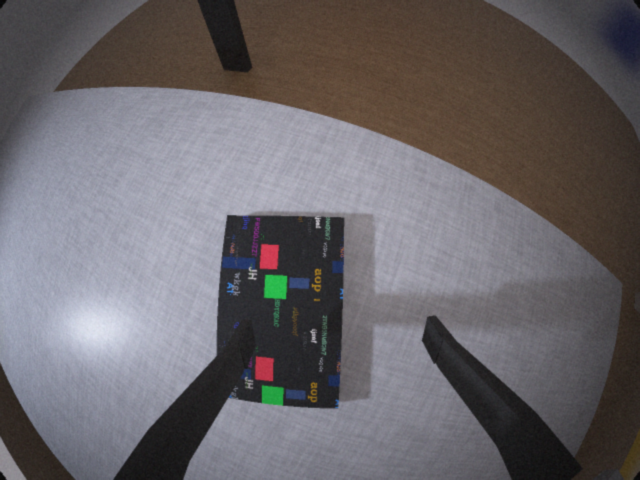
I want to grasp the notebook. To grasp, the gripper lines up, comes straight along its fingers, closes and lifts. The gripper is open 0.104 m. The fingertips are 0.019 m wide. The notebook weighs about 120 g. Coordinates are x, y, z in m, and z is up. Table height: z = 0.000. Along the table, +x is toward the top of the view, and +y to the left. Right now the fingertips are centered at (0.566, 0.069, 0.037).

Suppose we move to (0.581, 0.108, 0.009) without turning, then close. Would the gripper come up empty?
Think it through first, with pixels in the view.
Open fingertips: (215, 303) and (357, 306)
Their height above the table: 0.009 m
Way in: clear.
The fingers overlap it by 0.009 m from their tips.
Width at the pads: 0.090 m
Once gripped, the pads press on it head-on.
Weight: about 120 g
Center of mass: (278, 311)
The pads can hold that.
Answer: No
